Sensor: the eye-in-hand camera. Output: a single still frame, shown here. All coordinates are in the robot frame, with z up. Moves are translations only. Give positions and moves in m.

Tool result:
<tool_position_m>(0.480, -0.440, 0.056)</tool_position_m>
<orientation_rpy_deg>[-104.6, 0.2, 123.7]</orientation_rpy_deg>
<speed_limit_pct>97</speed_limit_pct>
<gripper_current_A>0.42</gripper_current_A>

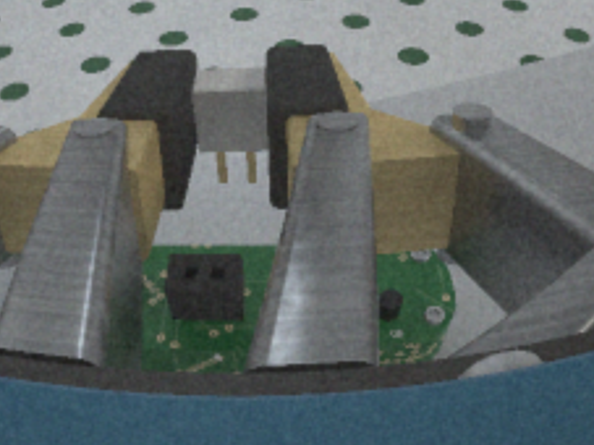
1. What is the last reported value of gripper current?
0.42 A
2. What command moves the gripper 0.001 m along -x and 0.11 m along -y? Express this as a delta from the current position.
(-0.001, -0.110, 0.000)
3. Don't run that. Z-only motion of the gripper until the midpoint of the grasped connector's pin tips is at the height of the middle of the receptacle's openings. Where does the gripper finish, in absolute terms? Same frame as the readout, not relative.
(0.480, -0.440, 0.039)
